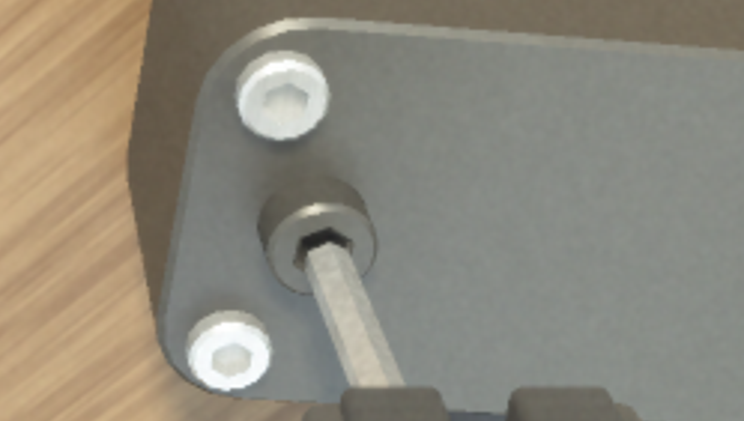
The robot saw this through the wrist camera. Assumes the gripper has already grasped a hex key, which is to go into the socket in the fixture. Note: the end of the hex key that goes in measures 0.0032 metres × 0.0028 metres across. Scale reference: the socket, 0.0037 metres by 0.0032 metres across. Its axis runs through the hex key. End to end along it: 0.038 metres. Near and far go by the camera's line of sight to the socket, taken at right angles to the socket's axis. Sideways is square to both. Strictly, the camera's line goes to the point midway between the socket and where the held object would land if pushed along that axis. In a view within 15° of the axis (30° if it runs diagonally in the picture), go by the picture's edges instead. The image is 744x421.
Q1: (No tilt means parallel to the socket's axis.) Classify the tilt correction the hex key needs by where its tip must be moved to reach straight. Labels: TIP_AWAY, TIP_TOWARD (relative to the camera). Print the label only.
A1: TIP_AWAY
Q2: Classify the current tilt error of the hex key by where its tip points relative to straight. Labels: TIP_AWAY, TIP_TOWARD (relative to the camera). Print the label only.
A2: TIP_TOWARD
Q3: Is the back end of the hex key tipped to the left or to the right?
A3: right
